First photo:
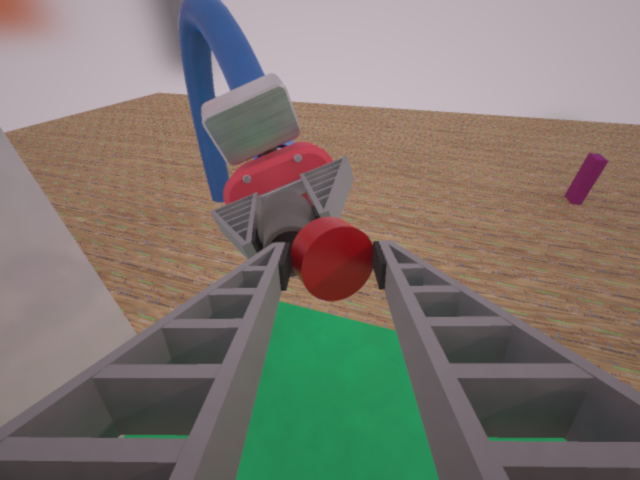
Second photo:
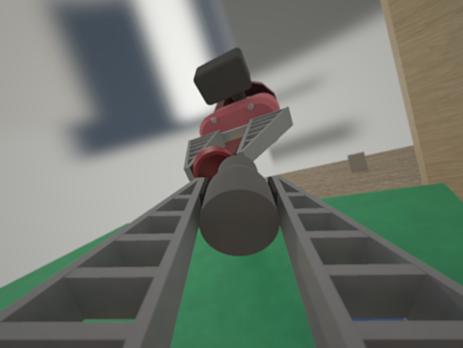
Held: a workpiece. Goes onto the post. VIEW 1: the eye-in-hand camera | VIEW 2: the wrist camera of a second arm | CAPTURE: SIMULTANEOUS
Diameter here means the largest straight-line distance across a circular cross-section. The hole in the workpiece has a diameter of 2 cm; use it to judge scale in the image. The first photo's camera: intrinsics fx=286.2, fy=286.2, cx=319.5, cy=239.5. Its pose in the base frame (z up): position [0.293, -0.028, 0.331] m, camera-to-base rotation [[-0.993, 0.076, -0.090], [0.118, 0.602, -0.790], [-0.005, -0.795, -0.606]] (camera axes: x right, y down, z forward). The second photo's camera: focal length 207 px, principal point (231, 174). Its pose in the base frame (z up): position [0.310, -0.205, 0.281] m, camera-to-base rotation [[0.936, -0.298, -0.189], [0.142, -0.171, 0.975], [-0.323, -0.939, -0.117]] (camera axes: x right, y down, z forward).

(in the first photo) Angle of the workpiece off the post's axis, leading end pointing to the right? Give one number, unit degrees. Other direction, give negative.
-13

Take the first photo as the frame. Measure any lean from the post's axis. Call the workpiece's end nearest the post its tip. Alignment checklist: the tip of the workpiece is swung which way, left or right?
left
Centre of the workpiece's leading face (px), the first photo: (325, 251)
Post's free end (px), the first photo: (291, 252)
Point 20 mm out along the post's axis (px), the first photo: (296, 281)
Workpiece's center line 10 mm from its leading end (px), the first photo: (338, 263)
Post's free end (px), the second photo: (237, 173)
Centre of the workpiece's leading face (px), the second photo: (217, 173)
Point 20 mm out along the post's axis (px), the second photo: (237, 160)
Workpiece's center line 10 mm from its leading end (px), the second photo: (214, 167)
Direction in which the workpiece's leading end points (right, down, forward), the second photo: [0.21, 0.33, -0.92]
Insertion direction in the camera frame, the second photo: [-0.02, 0.39, -0.92]
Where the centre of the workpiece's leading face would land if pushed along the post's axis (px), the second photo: (216, 177)
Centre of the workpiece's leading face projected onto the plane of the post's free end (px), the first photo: (322, 245)

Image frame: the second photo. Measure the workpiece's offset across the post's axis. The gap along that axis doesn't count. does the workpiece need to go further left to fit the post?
no

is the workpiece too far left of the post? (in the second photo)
yes
